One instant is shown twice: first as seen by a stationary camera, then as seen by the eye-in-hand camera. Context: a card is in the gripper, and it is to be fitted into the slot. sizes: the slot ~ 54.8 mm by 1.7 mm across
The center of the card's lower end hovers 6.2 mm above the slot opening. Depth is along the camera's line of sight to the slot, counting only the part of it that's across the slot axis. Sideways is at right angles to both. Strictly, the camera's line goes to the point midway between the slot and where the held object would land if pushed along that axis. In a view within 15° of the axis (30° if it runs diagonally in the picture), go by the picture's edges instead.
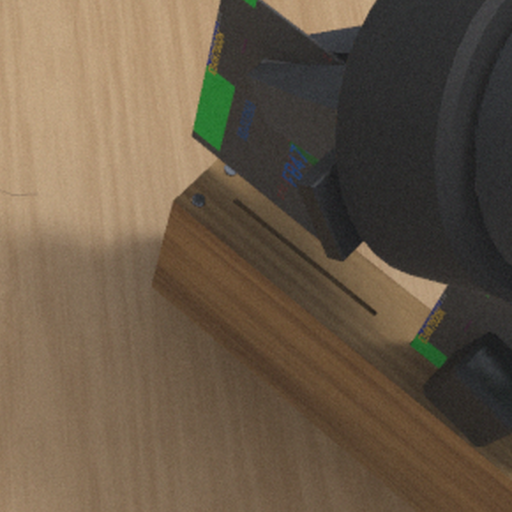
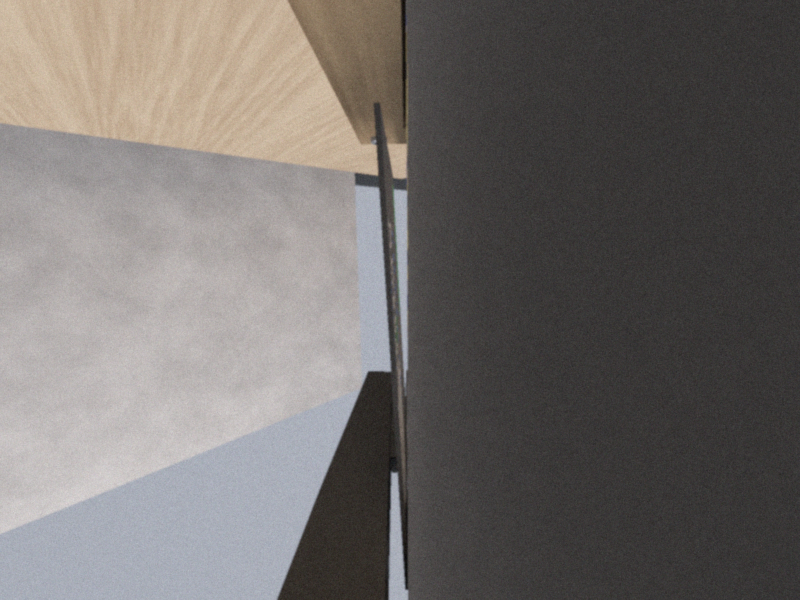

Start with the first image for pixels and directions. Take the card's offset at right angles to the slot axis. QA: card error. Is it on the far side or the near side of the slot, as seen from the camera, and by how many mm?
Far side, 12 mm
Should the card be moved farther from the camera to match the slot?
No
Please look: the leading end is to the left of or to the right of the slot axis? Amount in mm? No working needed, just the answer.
left, 19 mm
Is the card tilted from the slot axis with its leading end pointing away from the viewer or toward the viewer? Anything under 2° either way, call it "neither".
away
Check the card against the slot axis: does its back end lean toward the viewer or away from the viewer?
toward
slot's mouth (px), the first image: [303, 256]
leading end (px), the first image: [259, 190]
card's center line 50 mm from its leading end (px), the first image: [285, 106]
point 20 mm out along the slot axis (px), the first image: [317, 224]
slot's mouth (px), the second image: [407, 67]
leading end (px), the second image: [386, 151]
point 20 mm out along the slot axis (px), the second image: [408, 207]
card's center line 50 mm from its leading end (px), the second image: [399, 359]
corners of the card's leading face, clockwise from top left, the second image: [374, 106], [380, 105], [392, 173], [389, 173]
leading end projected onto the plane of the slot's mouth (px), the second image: [386, 121]
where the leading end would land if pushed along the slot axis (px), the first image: [255, 200]
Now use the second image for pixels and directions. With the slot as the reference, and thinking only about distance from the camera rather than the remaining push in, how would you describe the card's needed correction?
Closer to the camera
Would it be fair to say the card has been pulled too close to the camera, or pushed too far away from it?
pushed
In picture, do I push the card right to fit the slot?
Yes
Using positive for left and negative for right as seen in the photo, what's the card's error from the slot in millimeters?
+4 mm
